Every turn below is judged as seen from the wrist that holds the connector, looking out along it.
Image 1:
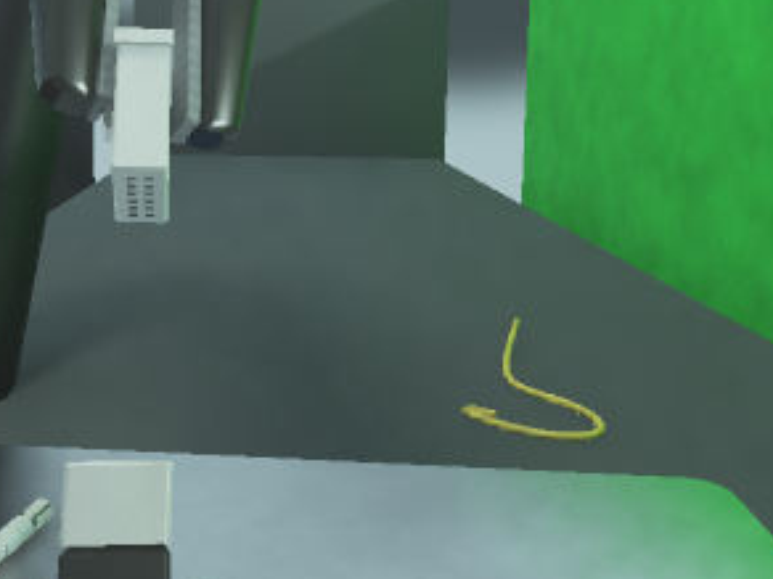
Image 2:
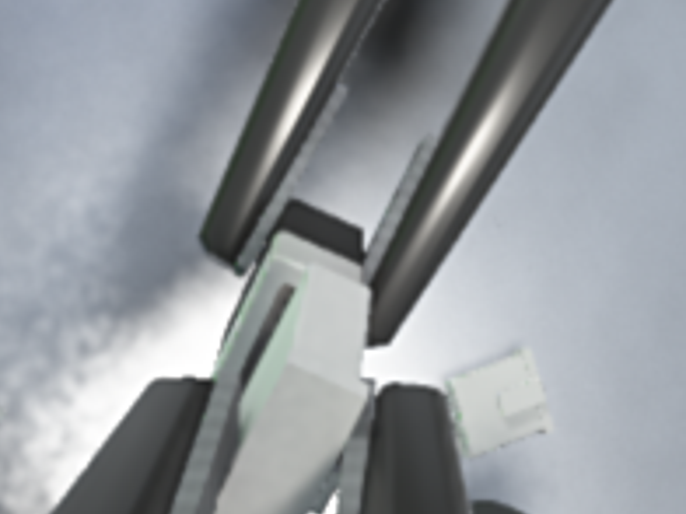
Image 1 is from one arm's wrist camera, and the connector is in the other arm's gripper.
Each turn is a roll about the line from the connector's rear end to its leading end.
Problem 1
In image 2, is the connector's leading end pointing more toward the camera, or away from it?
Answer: Away
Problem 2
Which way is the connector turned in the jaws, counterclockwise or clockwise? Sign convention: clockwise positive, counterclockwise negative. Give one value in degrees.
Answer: 24
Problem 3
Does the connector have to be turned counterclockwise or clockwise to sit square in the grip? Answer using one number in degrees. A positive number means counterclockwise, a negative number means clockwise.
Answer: 24
